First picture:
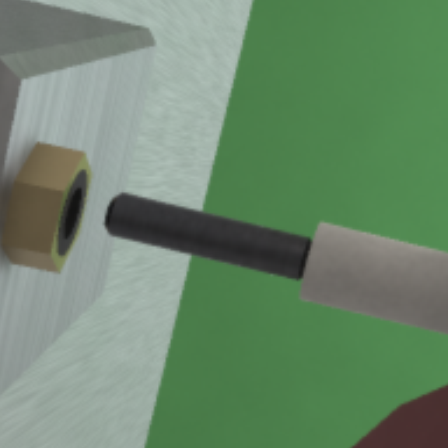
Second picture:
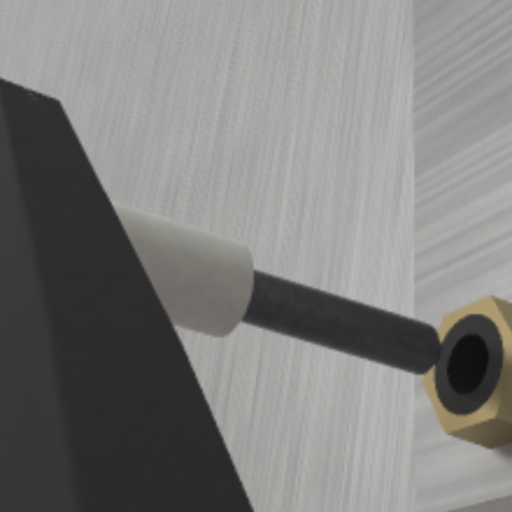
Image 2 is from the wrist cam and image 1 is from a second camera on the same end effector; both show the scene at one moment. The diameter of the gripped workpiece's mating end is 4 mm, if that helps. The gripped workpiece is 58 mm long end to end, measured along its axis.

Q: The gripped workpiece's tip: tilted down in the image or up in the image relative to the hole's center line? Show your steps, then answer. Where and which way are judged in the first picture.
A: Tip at [110, 212]
20 mm back along its center line: [332, 265]
If it were straight, that would be at [334, 259]
The difference has a component of 6.5 px down in the image
At about 11.15 px/mm, that's 6.5 / 11.15 = 0.6 mm
Its tail end leans asin(0.6 / 20) = 2° that way, so its tip points up in the image
Answer: Up

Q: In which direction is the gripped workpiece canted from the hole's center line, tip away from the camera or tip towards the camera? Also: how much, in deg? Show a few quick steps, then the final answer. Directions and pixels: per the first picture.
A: If it were straight, the gripped workpiece would be seen about 80° from end-on
It's seen about 77° from end-on
Its tail end leans 80 - 77 = 3° towards the camera, so its tip points away from the camera
Answer: Away, 3°
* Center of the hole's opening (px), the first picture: [72, 212]
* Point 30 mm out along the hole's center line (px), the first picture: [408, 283]
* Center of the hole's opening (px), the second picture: [468, 364]
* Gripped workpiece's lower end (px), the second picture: [428, 351]
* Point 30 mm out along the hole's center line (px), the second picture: [122, 239]
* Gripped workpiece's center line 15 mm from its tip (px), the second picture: [262, 300]
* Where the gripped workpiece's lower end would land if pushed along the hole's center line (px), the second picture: [461, 363]
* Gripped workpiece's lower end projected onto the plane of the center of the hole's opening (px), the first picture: [74, 204]
